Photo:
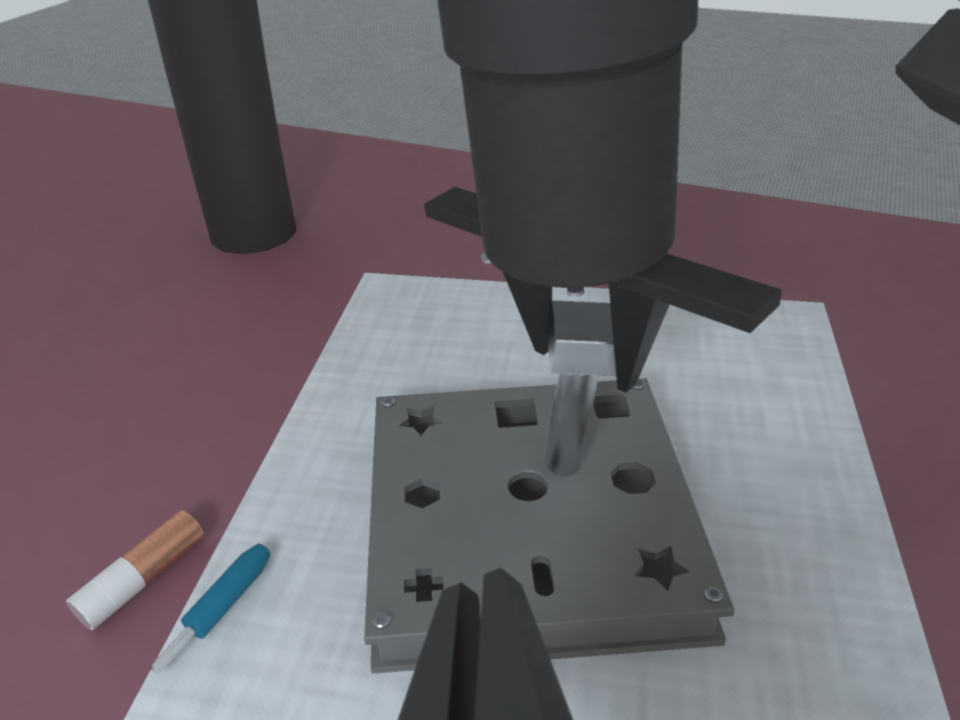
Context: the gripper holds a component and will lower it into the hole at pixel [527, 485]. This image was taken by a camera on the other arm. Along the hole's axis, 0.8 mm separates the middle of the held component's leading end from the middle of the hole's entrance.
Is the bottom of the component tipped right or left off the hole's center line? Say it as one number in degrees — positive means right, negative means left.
-5

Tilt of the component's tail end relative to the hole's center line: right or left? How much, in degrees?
5° right

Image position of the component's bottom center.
[562, 462]

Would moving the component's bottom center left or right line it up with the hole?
left

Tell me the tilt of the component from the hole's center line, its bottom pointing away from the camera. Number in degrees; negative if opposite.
0

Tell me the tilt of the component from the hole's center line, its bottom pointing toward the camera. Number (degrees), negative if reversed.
0

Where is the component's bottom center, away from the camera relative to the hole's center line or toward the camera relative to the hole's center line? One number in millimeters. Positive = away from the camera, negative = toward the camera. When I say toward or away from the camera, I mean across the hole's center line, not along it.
+12

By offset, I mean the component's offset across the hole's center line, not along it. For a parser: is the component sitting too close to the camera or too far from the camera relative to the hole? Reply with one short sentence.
It is too far from the camera.

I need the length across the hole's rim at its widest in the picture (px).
40

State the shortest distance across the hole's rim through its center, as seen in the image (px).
29

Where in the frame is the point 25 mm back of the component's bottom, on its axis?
[570, 416]

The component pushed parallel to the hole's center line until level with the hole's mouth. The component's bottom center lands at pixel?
[562, 464]

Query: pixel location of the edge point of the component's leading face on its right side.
[580, 464]
